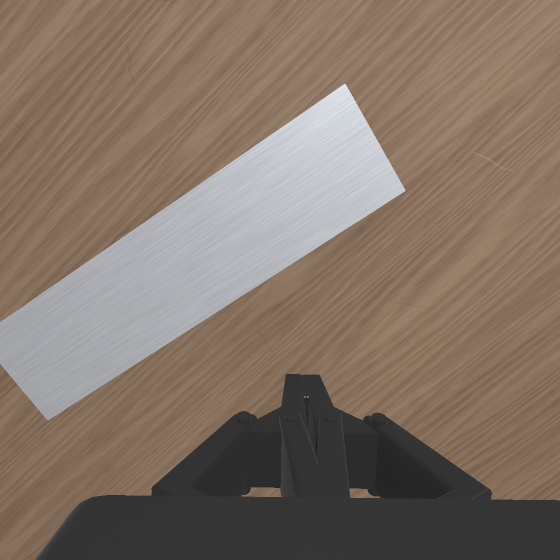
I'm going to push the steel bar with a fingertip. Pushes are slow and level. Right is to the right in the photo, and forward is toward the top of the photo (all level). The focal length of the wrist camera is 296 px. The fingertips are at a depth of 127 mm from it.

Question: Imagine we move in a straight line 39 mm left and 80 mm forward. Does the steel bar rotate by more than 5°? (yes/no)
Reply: yes

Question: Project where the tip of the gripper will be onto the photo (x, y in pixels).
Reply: (204, 203)
